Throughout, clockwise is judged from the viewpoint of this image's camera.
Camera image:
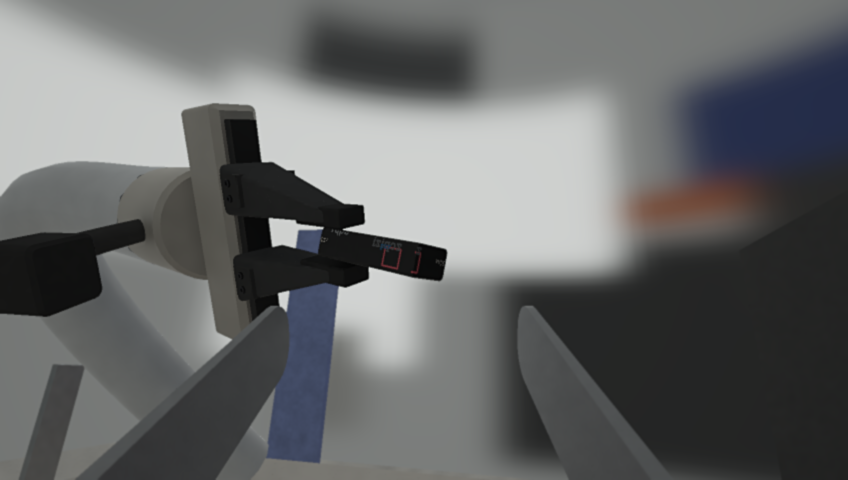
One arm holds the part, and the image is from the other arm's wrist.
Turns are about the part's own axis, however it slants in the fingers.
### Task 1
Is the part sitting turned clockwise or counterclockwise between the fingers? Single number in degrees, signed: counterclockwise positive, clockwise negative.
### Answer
-20
